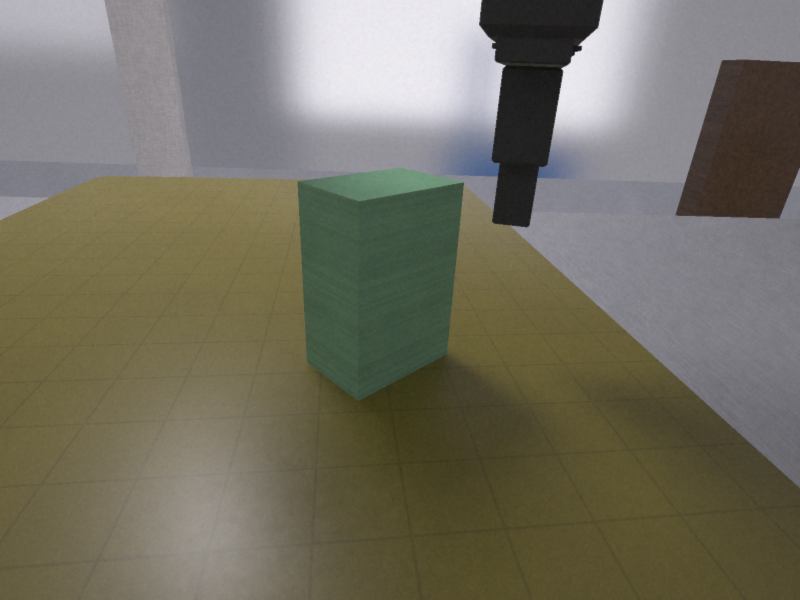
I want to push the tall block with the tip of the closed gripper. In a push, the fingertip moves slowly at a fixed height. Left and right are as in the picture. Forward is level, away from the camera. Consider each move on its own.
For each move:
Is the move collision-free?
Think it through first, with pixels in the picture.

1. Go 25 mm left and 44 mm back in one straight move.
Path of the gripper's tip: (511, 222) to (461, 259)
Height above the table: 55 mm to 55 mm
Nothing is in the way.
Answer: Yes

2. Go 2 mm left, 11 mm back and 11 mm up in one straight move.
Path of the gripper's tip: (511, 222) to (515, 201)
Height above the table: 55 mm to 66 mm
Nothing is in the way.
Answer: Yes
